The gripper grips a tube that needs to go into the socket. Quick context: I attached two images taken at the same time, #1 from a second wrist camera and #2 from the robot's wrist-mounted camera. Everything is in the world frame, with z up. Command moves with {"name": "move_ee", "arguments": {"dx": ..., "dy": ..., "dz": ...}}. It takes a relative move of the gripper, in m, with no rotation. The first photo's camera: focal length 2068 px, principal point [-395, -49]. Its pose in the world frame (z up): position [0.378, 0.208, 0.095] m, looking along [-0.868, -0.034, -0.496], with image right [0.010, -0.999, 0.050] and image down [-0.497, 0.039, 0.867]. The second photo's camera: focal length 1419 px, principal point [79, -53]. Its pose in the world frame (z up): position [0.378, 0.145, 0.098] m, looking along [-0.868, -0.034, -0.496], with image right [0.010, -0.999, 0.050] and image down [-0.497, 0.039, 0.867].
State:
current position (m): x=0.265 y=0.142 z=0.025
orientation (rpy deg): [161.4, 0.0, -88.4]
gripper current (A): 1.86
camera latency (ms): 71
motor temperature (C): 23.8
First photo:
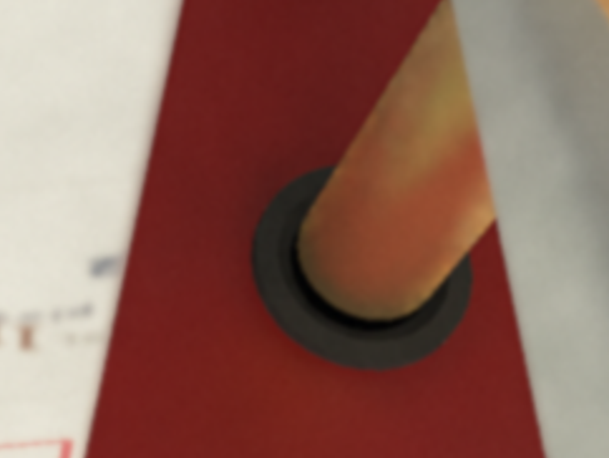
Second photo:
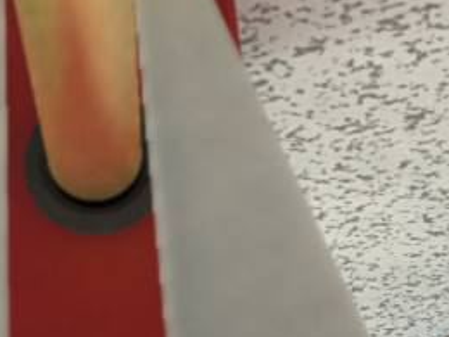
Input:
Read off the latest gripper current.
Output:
1.86 A

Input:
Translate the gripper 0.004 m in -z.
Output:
{"name": "move_ee", "arguments": {"dx": 0.000, "dy": 0.000, "dz": -0.004}}
